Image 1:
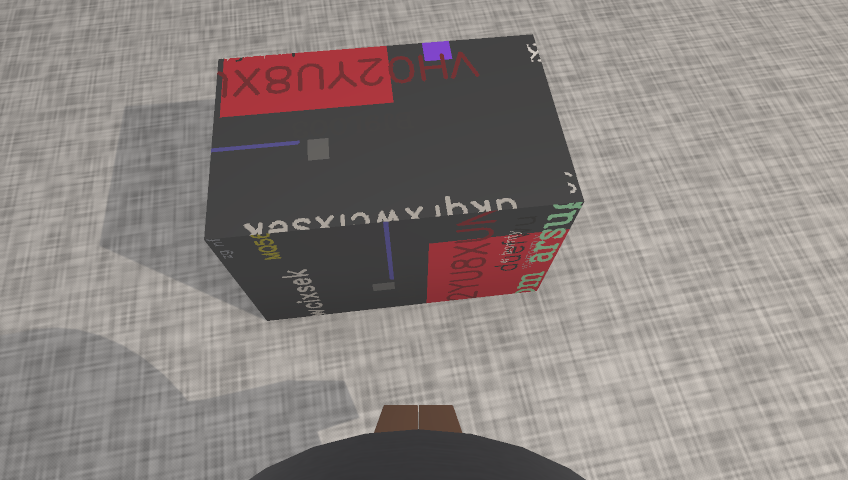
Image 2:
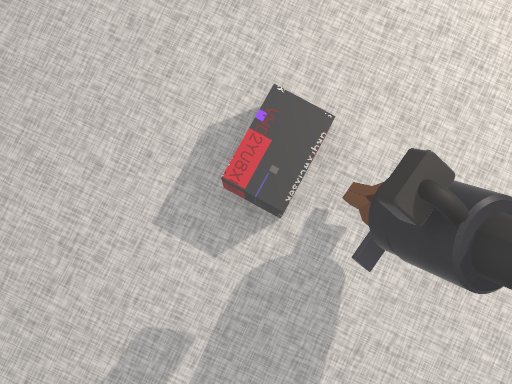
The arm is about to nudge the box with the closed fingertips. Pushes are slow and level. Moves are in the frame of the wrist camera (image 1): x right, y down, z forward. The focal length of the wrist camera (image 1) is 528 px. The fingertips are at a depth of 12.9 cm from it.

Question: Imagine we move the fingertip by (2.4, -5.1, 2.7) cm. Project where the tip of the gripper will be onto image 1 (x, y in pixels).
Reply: (499, 222)

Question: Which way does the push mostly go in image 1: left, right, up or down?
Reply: up

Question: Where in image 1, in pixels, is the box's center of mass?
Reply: (392, 185)

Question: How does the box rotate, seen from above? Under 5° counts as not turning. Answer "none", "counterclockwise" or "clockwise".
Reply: counterclockwise

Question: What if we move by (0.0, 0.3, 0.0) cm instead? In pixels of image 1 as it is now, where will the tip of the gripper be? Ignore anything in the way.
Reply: (418, 437)

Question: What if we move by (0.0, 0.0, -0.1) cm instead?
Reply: (418, 426)

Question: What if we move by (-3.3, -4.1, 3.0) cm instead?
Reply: (308, 253)

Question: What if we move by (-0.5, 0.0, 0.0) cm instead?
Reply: (399, 424)
